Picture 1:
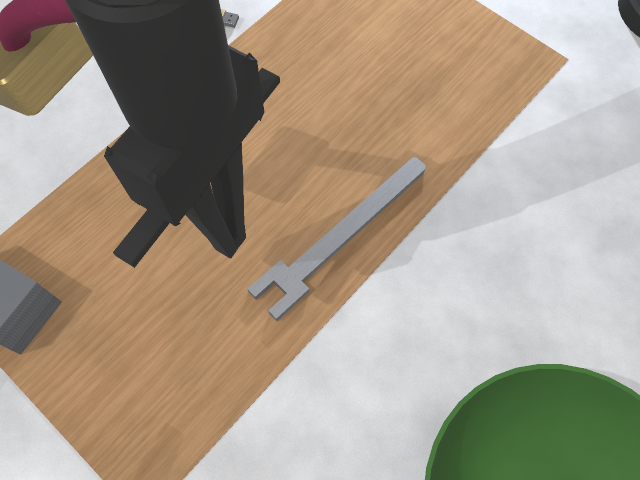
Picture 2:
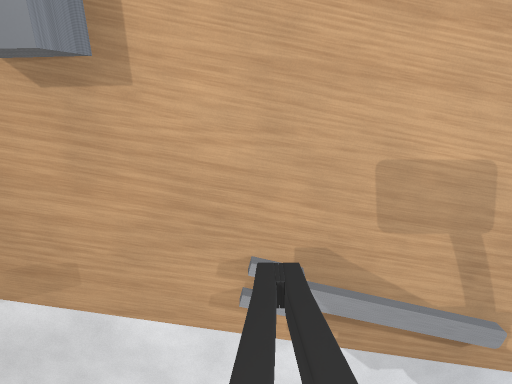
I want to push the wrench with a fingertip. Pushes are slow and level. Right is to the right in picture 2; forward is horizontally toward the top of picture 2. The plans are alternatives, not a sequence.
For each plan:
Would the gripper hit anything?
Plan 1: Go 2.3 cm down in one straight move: No
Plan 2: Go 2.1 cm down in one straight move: No
